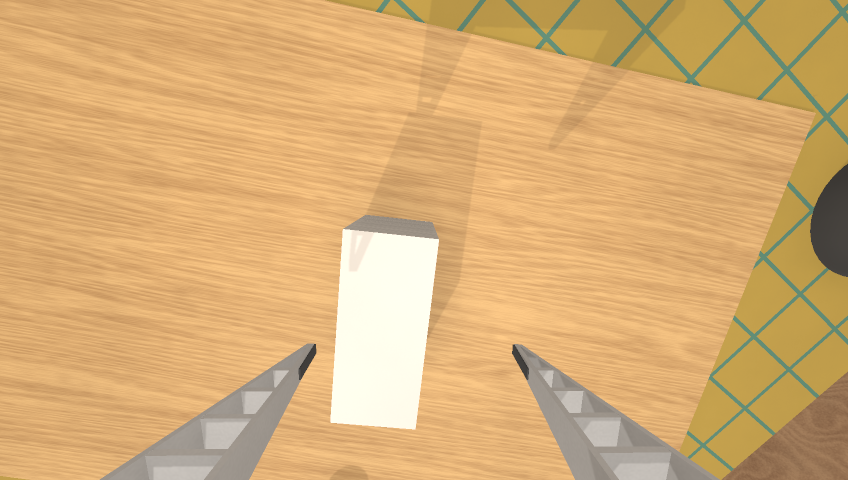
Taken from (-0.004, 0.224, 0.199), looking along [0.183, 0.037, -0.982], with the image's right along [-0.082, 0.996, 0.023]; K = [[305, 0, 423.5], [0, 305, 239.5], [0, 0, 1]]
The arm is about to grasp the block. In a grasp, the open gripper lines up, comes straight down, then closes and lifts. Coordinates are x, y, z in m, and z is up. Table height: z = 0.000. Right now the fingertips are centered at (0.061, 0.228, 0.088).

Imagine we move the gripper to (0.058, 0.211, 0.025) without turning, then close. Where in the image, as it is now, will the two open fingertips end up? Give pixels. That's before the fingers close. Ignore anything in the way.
(322, 286) and (453, 287)

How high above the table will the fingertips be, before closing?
0.025 m

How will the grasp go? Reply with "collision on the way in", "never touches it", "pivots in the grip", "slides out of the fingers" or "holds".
holds
